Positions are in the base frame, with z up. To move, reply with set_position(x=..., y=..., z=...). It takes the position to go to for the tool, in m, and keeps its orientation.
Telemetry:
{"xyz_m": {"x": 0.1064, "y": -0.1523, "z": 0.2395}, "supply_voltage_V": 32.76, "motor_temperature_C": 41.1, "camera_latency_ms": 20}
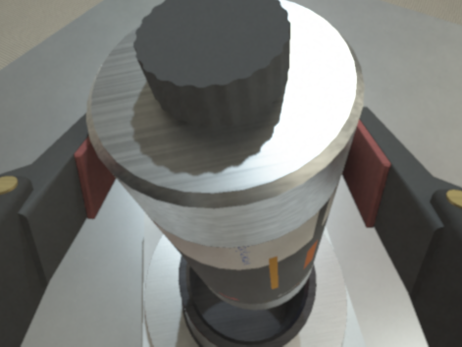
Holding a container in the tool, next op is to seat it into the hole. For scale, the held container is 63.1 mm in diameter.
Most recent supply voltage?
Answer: 32.76 V
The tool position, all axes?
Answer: {"x": 0.1064, "y": -0.1523, "z": 0.2395}
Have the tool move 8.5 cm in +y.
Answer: set_position(x=0.1064, y=-0.0673, z=0.2395)
